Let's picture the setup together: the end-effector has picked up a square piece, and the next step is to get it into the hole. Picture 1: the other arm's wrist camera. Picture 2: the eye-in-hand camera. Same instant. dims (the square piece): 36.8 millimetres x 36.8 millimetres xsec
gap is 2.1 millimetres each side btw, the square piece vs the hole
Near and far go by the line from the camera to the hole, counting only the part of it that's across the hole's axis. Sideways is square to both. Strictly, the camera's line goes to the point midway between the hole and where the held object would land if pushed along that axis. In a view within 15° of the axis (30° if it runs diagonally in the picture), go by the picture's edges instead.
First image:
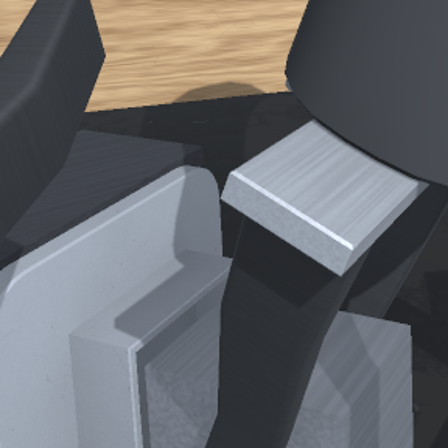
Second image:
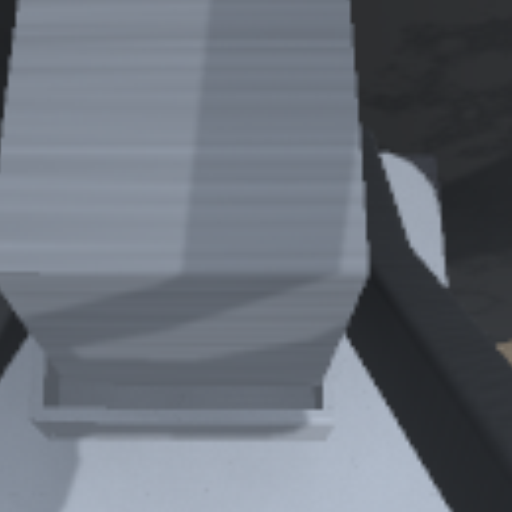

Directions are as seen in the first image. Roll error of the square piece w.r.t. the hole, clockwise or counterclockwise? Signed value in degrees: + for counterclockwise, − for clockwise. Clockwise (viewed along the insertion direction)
0
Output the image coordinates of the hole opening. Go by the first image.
(194, 383)
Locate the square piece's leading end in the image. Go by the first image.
(197, 392)
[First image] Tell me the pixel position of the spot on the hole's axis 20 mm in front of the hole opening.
(263, 401)
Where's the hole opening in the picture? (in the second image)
(183, 277)
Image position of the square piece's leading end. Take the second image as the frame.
(194, 266)
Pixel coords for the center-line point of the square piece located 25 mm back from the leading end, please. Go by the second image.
(188, 200)
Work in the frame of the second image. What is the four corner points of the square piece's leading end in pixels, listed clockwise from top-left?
(80, 156), (312, 155), (321, 385), (67, 383)
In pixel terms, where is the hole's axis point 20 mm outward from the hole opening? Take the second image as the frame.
(178, 228)
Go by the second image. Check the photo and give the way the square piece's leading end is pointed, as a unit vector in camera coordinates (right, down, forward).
[0.00, 0.46, 0.89]
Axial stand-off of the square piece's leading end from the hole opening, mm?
2 mm
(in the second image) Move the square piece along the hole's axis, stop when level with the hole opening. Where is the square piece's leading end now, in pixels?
(195, 270)
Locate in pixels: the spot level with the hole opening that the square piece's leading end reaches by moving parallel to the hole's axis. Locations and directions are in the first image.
(190, 391)
